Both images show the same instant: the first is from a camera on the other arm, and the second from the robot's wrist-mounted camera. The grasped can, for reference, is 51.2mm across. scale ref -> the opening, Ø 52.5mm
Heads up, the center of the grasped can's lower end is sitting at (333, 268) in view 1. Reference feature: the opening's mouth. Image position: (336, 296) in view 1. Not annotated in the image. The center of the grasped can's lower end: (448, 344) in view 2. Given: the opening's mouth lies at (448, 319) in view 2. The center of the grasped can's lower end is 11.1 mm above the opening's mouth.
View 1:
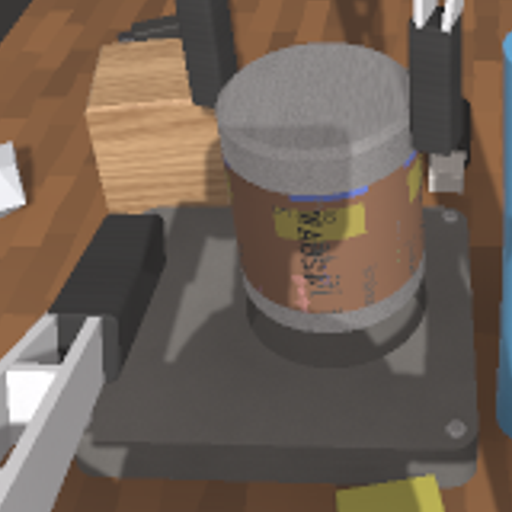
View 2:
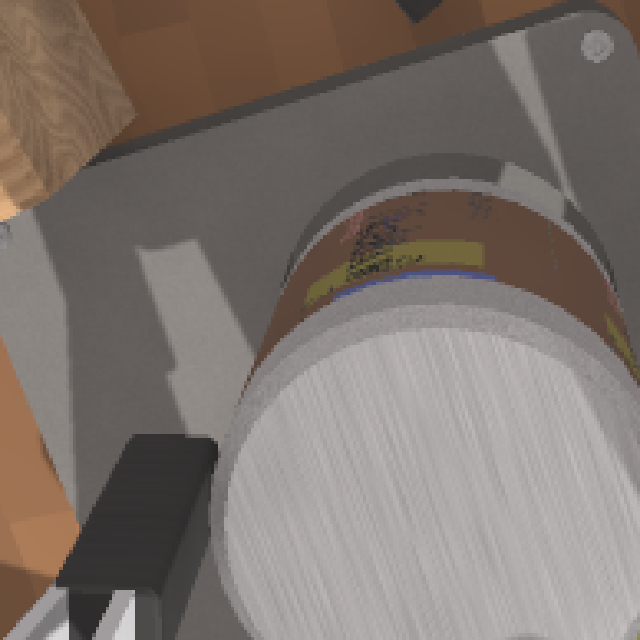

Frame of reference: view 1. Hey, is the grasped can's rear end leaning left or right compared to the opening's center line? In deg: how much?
Left, 0.4°

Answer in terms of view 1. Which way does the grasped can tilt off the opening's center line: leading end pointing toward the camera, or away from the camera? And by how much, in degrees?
Toward, 0.2°

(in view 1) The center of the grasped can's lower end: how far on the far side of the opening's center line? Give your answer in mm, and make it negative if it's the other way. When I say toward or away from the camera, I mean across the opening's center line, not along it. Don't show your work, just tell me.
0

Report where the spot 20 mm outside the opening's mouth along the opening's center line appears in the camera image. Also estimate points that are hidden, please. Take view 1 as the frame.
(331, 245)

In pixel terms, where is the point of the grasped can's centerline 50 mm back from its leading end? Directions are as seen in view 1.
(319, 126)

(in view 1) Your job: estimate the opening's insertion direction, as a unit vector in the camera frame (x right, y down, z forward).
[0.07, 0.83, 0.55]

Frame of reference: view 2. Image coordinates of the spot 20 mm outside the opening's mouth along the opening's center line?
(447, 364)

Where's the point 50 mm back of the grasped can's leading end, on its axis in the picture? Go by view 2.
(442, 491)

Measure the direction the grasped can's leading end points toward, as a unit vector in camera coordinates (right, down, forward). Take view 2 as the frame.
[0.04, -0.27, 0.96]

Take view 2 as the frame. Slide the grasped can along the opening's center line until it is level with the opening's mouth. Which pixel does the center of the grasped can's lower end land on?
(449, 319)

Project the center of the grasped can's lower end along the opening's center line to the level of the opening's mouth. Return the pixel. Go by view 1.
(336, 296)
